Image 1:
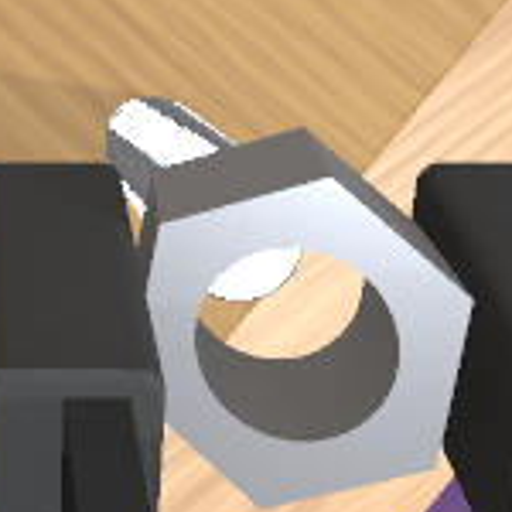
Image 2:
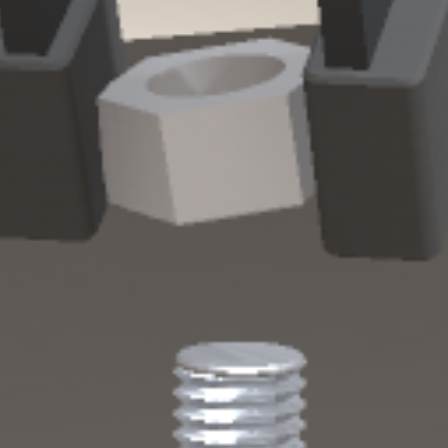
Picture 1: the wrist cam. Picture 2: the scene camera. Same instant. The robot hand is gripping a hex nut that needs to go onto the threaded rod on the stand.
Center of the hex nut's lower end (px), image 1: [271, 273]
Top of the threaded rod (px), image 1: [236, 232]
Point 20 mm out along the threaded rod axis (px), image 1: [306, 304]
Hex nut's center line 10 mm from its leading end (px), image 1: [295, 343]
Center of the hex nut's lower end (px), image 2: [232, 184]
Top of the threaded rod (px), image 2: [239, 354]
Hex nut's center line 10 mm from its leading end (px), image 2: [215, 77]
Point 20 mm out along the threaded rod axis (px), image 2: [241, 132]
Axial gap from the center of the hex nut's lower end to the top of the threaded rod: 15.2 mm
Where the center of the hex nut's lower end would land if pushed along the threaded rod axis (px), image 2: [231, 352]
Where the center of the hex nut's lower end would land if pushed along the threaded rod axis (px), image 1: [224, 223]
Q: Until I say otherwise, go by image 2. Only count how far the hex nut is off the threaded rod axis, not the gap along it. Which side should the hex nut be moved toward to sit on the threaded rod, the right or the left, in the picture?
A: right
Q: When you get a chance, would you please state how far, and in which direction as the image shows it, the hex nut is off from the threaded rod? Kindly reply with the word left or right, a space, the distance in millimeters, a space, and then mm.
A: left 0.8 mm
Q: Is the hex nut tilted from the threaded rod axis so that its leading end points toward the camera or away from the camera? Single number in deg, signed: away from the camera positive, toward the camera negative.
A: 7
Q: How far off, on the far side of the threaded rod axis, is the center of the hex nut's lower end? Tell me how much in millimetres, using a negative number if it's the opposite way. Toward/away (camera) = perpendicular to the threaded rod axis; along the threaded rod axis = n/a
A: 0.9
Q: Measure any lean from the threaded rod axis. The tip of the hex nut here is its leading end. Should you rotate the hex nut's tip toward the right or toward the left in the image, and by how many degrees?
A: Toward the left, 9°
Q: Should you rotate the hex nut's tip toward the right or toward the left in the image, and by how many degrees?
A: Toward the left, 9°
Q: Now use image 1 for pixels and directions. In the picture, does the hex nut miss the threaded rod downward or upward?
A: It misses upward in the picture.
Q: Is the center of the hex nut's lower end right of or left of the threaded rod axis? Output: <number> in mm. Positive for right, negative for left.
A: -1.0
